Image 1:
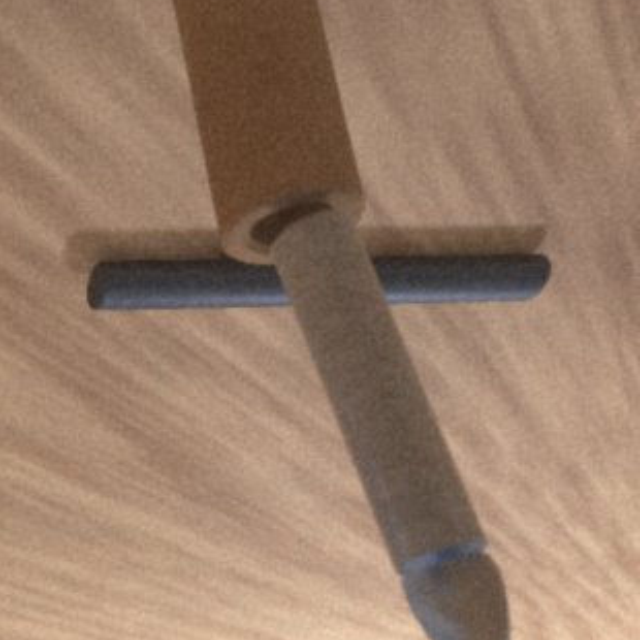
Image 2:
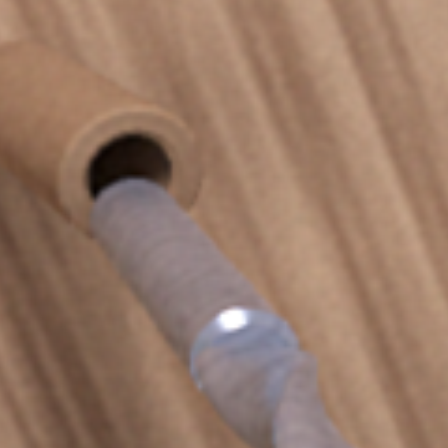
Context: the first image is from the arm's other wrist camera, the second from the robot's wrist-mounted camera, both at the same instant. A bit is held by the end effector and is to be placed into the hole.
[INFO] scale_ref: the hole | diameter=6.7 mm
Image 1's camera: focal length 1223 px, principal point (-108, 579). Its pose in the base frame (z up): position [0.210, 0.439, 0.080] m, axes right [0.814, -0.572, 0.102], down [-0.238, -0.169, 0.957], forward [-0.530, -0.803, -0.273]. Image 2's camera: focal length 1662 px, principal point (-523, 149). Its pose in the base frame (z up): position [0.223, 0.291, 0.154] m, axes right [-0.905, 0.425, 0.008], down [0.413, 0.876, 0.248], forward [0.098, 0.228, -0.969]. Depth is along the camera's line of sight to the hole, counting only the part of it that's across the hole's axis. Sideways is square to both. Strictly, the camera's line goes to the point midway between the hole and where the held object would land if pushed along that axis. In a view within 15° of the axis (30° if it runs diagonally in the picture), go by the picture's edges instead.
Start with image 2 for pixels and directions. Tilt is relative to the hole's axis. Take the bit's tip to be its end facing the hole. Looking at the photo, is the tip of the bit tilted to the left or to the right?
To the right.
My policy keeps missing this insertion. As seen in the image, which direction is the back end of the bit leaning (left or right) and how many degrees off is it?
Left, 8 degrees
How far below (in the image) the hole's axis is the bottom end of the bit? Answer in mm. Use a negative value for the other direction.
3
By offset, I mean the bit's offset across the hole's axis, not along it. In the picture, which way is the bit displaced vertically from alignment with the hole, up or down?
Down
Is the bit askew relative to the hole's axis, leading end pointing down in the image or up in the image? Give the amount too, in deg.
up, 1 degree
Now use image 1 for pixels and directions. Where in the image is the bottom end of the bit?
(308, 230)
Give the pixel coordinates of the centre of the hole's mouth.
(293, 229)
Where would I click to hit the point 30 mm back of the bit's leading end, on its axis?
(449, 577)
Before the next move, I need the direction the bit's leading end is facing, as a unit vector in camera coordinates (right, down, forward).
[-0.23, -0.92, 0.31]
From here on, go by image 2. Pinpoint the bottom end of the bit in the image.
(130, 216)
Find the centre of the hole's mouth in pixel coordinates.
(132, 177)
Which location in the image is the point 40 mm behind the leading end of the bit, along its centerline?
(309, 439)
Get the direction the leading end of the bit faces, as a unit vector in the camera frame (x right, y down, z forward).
[0.13, -0.27, 0.95]
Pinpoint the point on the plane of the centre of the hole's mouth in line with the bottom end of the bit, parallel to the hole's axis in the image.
(122, 210)
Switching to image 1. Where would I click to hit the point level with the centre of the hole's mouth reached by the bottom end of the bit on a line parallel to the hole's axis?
(304, 210)
